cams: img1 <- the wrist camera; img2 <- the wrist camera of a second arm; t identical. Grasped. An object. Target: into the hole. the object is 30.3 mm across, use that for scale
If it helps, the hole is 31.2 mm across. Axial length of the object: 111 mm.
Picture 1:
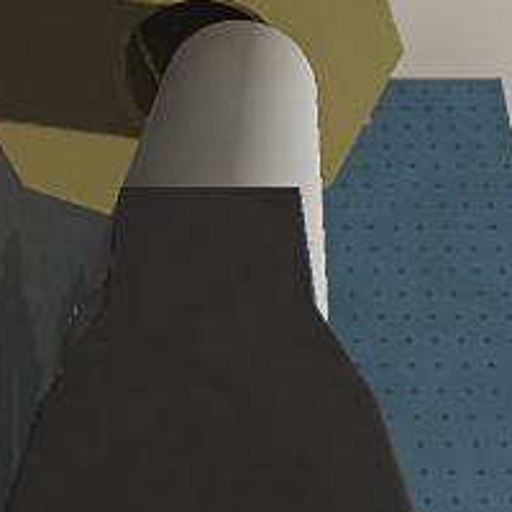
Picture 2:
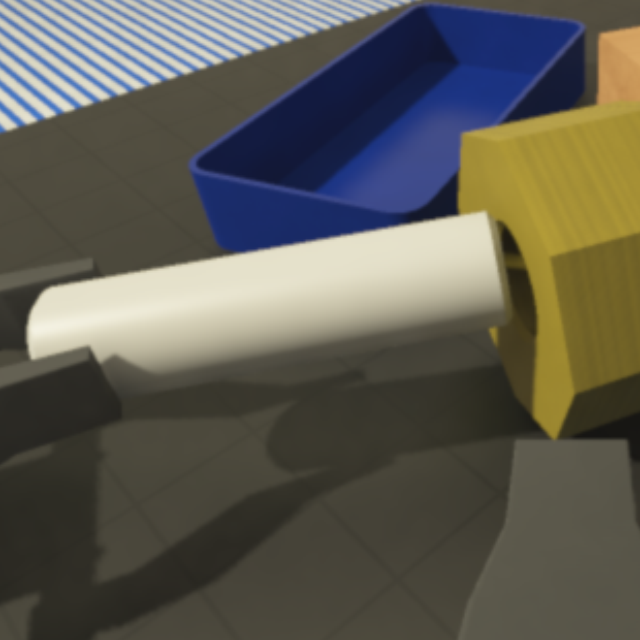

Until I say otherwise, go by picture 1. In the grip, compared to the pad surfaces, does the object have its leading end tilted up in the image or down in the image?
down
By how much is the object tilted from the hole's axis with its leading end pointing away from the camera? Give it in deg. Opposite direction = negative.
12.8
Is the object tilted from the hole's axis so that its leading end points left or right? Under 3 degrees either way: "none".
right
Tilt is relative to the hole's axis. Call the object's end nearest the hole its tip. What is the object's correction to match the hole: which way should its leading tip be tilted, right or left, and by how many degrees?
Left, 3.8 degrees
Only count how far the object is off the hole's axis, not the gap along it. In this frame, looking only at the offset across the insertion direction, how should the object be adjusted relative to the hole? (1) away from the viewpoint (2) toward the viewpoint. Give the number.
2
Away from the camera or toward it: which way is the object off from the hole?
away
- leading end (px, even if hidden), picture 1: [239, 91]
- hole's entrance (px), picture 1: [199, 74]
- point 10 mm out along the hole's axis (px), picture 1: [199, 99]
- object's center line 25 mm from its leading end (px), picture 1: [233, 132]
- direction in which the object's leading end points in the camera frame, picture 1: [0.07, -0.25, 0.97]
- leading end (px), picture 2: [503, 267]
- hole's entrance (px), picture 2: [513, 282]
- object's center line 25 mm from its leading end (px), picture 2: [408, 284]
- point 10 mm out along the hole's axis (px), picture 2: [478, 292]
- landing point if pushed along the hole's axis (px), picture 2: [514, 264]
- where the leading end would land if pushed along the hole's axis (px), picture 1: [239, 83]
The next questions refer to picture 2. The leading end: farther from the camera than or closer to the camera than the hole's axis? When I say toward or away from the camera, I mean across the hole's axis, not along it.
closer
